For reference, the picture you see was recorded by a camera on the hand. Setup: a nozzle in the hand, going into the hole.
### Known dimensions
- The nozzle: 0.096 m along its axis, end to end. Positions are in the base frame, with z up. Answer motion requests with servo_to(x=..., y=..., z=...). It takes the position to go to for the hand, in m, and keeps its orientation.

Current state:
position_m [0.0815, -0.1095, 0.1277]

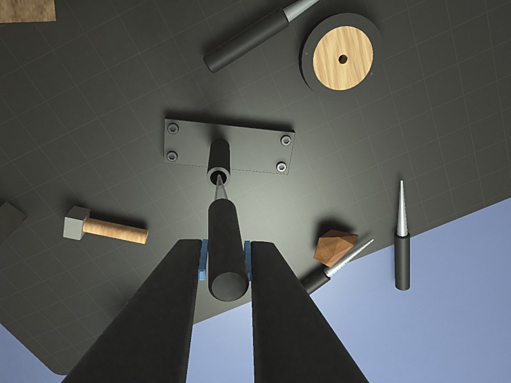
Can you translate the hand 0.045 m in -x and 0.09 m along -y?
servo_to(x=0.0365, y=-0.1995, z=0.1277)
